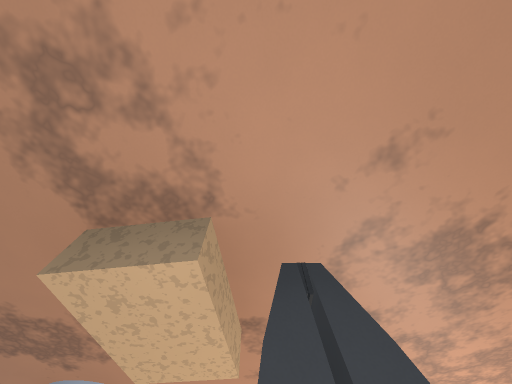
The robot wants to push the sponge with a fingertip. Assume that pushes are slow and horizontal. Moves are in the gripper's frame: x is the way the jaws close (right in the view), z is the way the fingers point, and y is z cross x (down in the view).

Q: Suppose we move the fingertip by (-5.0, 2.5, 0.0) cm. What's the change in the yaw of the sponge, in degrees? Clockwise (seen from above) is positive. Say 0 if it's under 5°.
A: 0

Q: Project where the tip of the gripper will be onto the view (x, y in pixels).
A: (195, 303)
